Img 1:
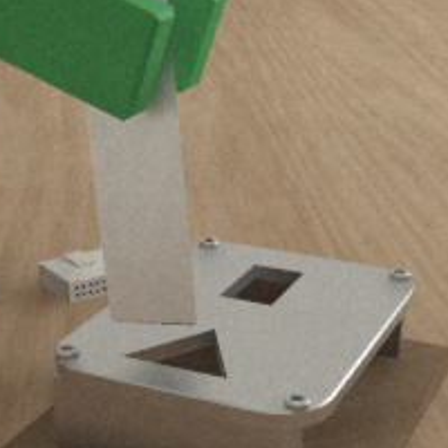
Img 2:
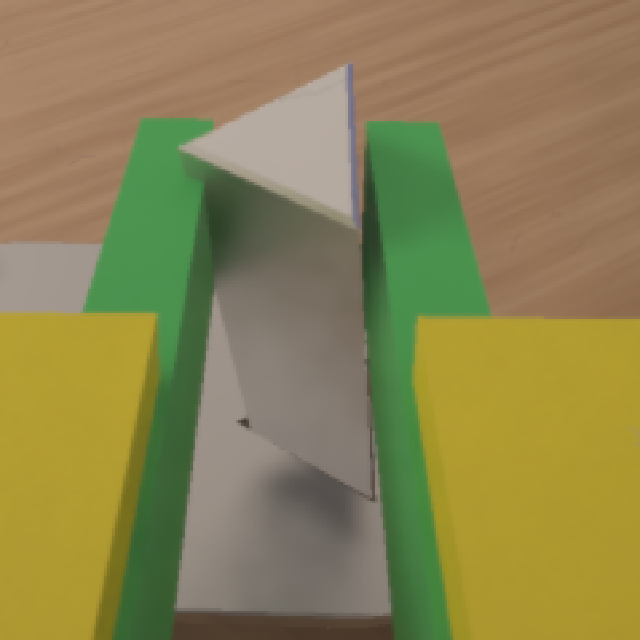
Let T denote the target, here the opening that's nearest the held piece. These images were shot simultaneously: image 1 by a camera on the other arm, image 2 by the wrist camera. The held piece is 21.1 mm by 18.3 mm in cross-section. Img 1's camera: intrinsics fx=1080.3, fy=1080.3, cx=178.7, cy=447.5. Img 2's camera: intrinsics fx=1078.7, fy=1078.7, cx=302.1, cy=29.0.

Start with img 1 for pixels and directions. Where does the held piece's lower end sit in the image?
(165, 316)

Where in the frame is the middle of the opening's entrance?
(187, 353)

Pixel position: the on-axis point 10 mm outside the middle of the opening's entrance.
(188, 312)

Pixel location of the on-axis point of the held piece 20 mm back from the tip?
(156, 227)

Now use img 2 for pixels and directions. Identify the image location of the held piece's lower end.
(329, 430)

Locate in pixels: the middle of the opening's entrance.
(327, 424)

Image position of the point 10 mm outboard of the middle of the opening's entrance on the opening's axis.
(329, 391)

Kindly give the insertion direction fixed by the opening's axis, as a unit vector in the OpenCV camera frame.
[-0.02, 0.76, 0.65]

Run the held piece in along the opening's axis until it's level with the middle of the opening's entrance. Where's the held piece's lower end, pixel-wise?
(328, 456)

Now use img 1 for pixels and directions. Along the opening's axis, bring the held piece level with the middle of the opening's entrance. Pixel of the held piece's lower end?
(165, 349)

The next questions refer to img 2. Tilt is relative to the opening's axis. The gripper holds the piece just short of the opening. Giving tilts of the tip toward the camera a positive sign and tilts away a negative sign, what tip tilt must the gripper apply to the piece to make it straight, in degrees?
+8°

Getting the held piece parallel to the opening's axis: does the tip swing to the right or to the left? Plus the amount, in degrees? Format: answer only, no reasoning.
left, 4°

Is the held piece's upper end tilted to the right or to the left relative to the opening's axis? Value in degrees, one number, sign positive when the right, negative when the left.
-4

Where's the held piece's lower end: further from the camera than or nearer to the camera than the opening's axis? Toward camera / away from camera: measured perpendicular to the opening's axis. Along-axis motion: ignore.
nearer

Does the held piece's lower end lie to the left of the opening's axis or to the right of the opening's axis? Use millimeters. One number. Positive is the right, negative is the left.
+0.4

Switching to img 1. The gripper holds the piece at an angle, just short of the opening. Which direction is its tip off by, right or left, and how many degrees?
Right, 6 degrees
